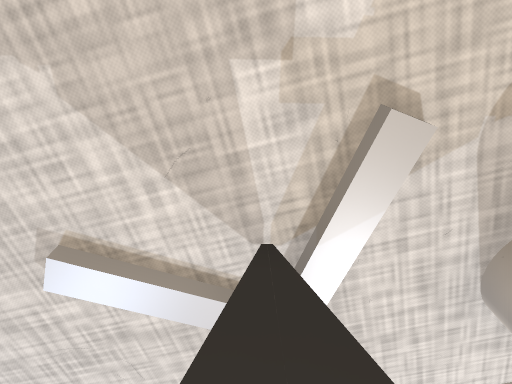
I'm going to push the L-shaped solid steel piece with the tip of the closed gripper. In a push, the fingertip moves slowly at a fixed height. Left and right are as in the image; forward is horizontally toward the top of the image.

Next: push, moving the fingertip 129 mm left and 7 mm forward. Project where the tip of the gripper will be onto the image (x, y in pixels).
(6, 246)

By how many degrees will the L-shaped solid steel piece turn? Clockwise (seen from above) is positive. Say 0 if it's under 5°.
0
